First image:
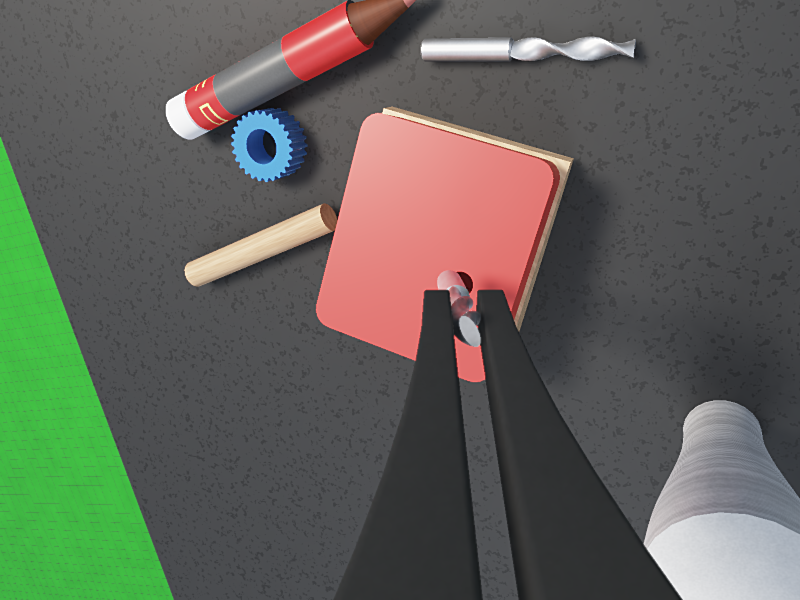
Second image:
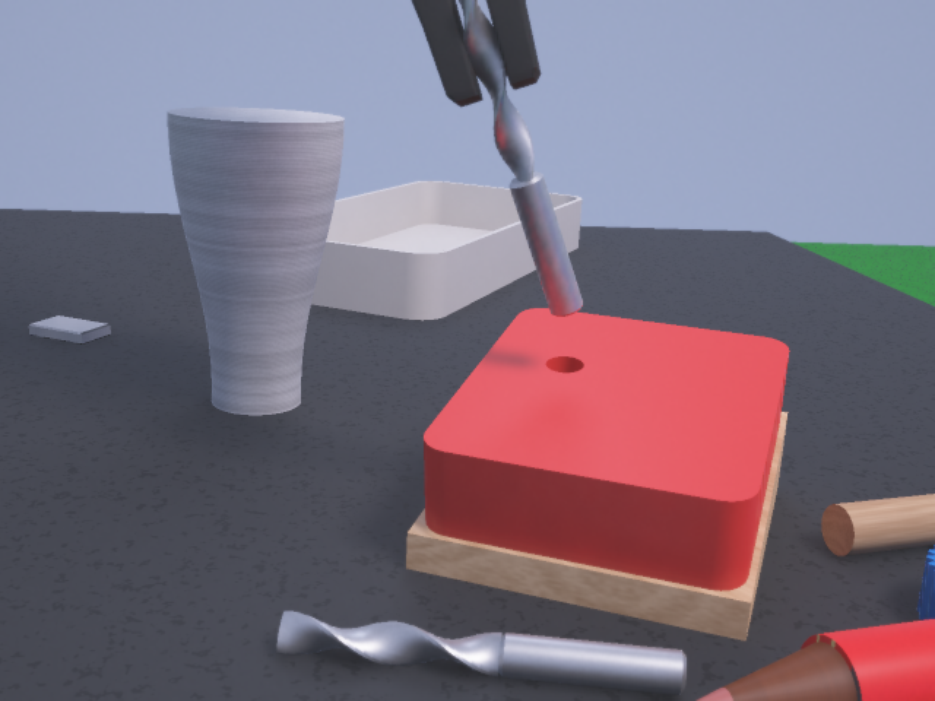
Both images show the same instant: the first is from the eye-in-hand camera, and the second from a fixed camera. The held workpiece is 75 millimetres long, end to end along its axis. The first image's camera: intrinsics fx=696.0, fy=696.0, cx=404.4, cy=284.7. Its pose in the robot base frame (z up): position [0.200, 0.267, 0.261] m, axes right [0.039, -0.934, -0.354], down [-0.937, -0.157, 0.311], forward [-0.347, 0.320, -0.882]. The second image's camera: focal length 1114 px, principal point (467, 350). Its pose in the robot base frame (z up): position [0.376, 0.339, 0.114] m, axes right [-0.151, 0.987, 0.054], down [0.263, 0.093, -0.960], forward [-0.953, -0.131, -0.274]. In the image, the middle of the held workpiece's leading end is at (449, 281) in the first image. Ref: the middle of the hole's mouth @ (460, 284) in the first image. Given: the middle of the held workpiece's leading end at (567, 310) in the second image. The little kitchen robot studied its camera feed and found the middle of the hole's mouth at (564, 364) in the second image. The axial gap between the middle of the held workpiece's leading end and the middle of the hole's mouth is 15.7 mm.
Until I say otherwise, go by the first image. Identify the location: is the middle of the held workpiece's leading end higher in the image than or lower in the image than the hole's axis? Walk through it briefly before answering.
Leading end at (449, 281), hole at (460, 284)
Gap along the axis ≈ 15.7 mm
Pushed straight in, it lands at (460, 274)
Its miss has a component of 9.6 px toward the top of the picture
Scale that way ≈ 2.8 px/mm
Offset = 9.6 / 2.8 = 3.4 mm
Answer: Higher
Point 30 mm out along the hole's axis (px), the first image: (437, 299)
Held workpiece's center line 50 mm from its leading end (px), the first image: (461, 310)
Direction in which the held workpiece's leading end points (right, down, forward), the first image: [0.00, -0.15, 0.99]
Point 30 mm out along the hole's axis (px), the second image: (569, 247)
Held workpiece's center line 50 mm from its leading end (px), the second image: (502, 108)
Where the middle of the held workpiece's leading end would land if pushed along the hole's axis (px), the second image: (565, 370)
